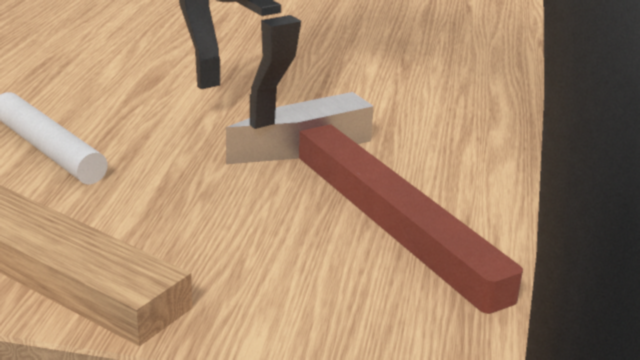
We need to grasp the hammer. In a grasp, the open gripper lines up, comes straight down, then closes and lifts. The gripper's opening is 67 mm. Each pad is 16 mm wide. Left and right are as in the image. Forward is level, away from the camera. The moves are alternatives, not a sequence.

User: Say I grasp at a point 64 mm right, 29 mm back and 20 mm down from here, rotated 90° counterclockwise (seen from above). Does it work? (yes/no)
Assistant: yes

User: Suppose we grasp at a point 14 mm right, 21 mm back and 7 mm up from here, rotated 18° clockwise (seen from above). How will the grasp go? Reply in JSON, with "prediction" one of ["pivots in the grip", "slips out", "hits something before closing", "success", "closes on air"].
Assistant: {"prediction": "closes on air"}
